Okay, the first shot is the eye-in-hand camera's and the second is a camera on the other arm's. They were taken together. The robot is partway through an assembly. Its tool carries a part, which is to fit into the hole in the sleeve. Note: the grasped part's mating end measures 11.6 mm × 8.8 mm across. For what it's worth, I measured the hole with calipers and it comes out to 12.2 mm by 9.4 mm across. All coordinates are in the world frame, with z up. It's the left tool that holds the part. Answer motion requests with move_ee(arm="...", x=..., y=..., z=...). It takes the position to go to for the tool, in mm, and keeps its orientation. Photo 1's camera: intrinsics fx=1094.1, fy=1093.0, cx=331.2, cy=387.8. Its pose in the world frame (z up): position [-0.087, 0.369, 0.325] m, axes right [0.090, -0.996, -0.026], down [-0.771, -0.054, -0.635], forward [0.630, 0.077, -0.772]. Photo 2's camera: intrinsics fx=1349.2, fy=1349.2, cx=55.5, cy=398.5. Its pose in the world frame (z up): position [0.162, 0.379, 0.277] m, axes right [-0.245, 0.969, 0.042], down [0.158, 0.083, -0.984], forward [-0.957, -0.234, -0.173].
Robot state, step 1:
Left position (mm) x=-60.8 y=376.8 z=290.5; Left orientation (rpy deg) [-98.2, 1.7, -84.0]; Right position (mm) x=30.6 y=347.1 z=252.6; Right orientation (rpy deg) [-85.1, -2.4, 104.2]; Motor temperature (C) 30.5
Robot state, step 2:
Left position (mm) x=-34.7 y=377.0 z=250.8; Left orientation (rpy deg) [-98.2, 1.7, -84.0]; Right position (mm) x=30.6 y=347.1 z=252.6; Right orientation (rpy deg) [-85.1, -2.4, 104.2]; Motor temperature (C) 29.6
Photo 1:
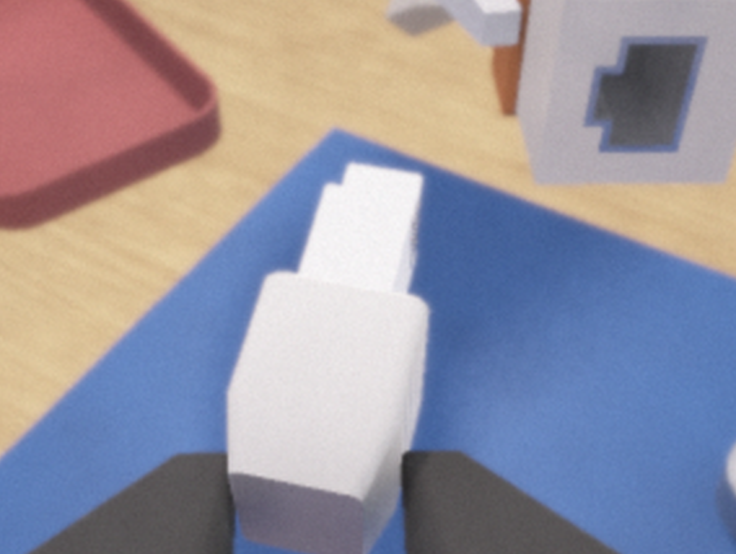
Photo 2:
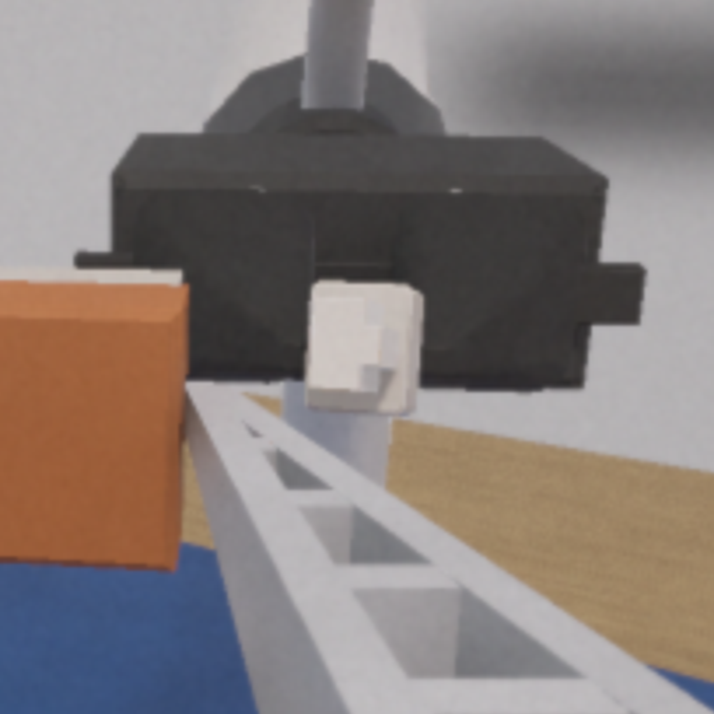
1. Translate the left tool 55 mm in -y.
move_ee(arm="left", x=-34.7, y=322.0, z=250.8)
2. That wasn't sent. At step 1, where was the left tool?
x=-60.8 y=376.8 z=290.5
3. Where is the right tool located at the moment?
x=30.6 y=347.1 z=252.6
